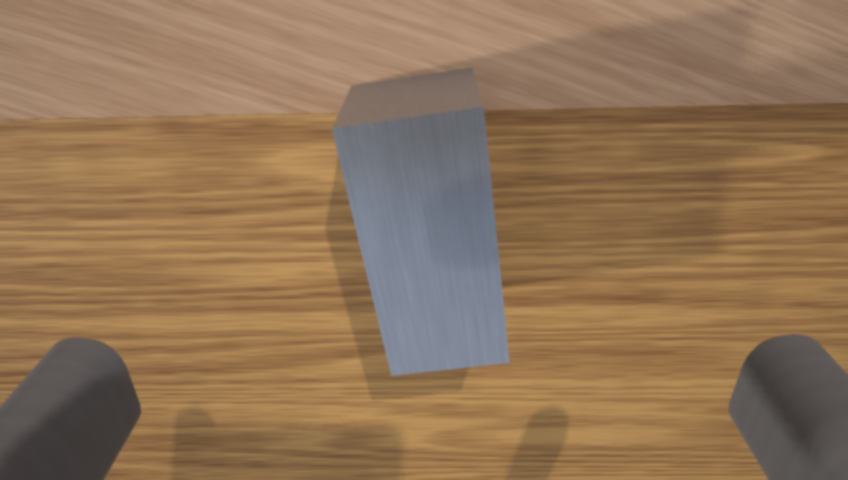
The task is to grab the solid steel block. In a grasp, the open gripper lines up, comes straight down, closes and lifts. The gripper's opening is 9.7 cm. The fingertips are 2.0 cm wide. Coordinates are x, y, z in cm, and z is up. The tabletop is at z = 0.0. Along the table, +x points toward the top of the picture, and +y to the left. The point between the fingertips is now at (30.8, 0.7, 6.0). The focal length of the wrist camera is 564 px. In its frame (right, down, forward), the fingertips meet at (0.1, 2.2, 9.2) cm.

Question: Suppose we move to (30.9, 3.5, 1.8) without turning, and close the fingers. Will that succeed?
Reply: Yes
